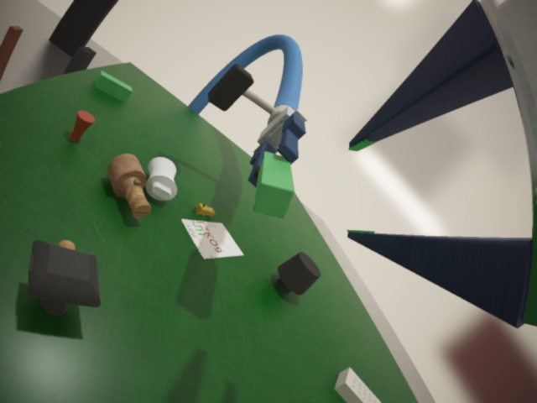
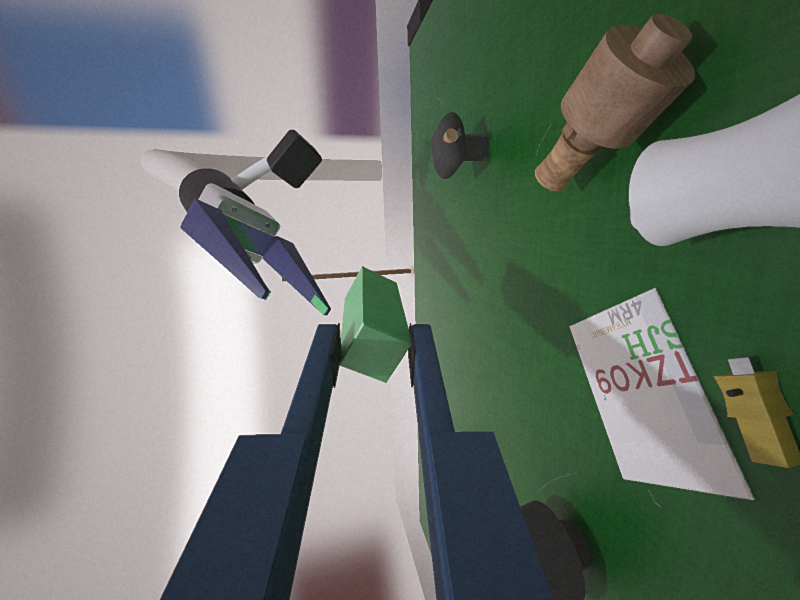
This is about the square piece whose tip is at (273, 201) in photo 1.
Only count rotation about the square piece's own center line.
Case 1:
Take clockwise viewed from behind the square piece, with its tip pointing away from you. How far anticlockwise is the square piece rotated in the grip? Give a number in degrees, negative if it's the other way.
-28
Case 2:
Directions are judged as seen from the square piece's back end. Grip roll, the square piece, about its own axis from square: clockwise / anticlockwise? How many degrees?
28° clockwise
